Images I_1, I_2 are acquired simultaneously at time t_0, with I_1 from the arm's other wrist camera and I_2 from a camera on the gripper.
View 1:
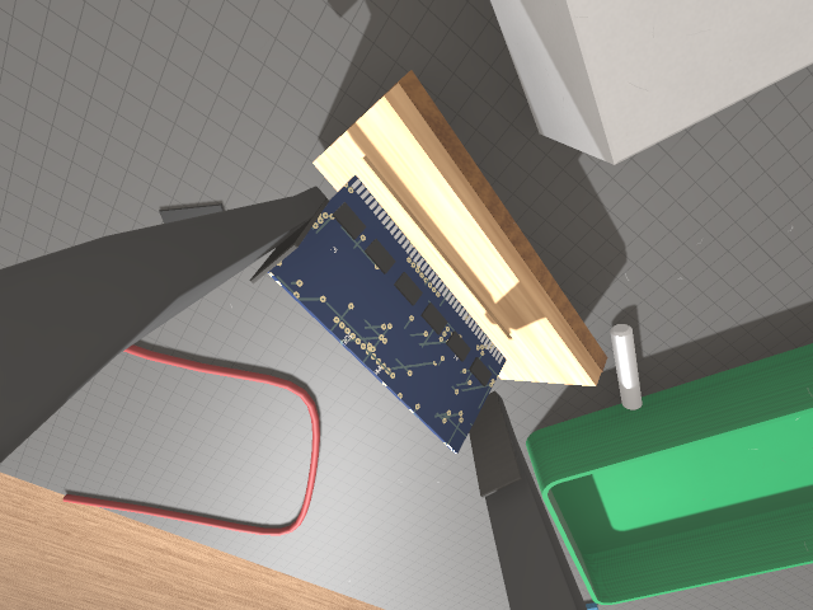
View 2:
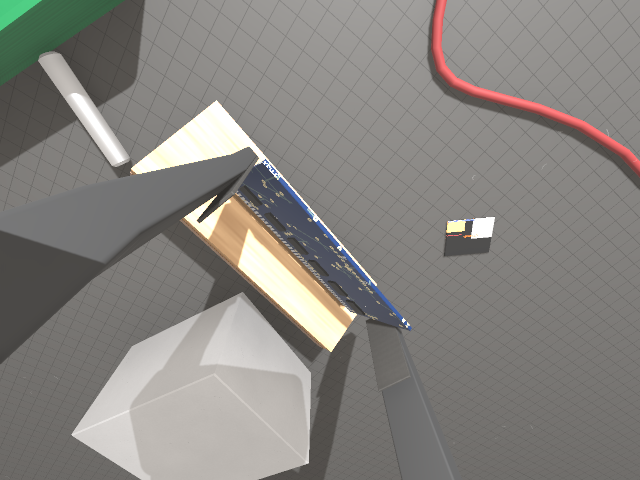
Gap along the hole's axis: 8 mm
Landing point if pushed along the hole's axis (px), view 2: [288, 252]
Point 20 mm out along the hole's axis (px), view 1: [417, 299]
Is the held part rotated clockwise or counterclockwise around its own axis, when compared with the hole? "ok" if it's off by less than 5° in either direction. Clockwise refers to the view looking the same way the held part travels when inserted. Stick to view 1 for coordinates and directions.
ok
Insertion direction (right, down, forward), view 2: [-0.51, 0.01, 0.86]
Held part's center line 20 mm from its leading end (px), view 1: [408, 321]
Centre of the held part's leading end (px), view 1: [439, 278]
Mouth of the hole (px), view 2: [291, 253]
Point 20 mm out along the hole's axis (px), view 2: [311, 255]
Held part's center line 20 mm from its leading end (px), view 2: [318, 255]
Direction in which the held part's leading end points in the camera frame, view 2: [-0.52, 0.00, 0.85]
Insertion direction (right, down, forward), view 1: [0.51, -0.73, 0.46]
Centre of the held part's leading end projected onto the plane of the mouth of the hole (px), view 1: [450, 261]
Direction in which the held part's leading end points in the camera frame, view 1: [0.52, -0.72, 0.46]
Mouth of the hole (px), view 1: [445, 258]
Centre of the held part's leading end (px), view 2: [295, 253]
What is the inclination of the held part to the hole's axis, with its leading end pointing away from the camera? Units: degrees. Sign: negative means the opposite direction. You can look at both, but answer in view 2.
-1
